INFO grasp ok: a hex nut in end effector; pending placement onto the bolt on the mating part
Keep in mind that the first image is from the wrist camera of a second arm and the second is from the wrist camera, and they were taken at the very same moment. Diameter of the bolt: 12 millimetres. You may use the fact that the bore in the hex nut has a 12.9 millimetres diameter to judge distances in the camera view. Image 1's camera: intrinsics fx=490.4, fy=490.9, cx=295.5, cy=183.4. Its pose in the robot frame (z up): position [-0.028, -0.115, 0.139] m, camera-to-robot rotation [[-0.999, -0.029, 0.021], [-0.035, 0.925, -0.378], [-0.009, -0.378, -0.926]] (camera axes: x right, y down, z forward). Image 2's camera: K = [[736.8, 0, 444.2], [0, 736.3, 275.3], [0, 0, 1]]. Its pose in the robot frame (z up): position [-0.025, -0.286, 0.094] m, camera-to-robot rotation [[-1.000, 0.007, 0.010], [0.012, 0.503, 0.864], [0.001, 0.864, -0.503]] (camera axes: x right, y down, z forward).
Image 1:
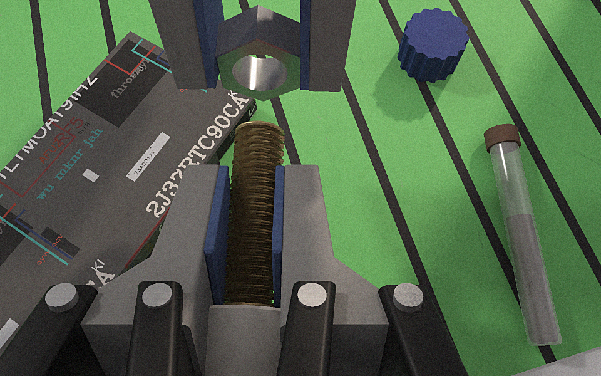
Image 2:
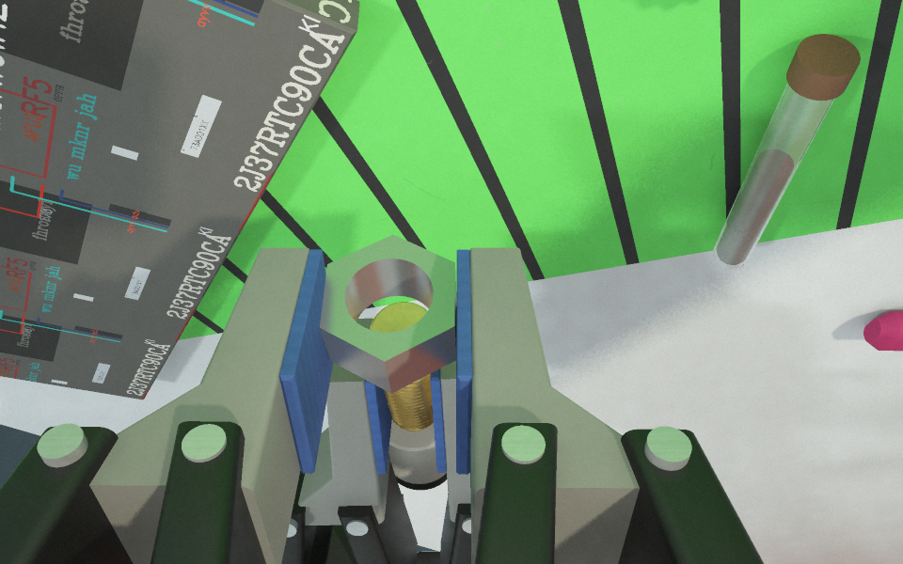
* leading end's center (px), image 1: (260, 73)
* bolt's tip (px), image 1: (260, 131)
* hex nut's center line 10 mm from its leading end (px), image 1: (261, 41)
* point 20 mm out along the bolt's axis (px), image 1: (264, 59)
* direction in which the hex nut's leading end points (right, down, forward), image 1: [-0.01, 0.89, -0.46]
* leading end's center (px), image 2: (395, 330)
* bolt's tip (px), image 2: (403, 330)
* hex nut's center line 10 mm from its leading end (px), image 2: (389, 294)
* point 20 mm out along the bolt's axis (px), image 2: (395, 275)
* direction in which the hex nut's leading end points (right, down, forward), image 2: [0.04, 0.58, 0.82]
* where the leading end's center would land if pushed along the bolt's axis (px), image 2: (400, 359)
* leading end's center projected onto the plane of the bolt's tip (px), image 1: (256, 120)
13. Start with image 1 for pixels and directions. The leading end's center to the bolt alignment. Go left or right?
right
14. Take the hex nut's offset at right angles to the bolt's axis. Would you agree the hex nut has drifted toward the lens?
Yes
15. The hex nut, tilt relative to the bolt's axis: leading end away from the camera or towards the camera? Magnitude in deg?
6° towards
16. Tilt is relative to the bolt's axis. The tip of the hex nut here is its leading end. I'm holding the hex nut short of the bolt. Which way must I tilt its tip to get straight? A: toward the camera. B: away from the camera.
B
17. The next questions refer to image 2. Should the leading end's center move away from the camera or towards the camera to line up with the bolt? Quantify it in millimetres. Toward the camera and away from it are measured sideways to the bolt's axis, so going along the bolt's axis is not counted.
5.5 mm away
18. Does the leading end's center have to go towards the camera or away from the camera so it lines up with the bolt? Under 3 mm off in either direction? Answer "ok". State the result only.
away
